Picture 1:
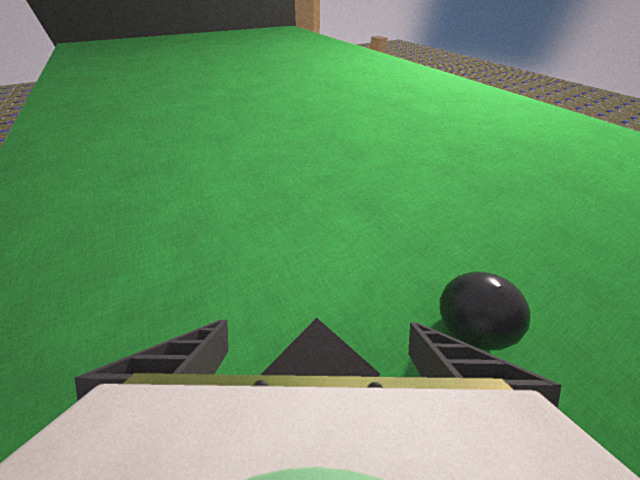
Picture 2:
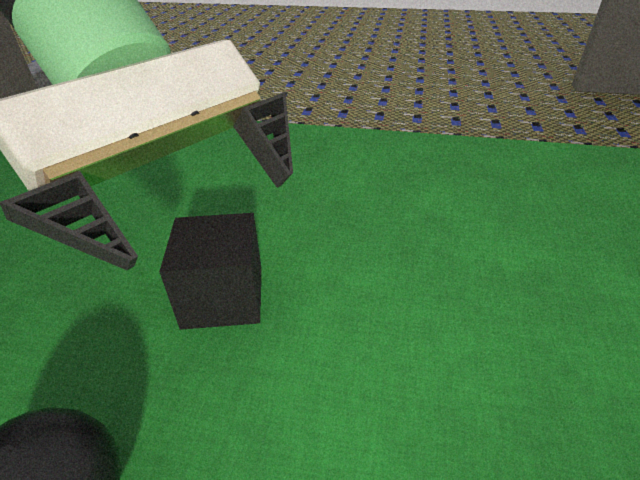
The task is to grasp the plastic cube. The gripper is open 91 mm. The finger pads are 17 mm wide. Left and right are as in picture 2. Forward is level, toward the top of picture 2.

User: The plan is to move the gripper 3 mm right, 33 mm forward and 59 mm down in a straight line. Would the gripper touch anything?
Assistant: Yes.
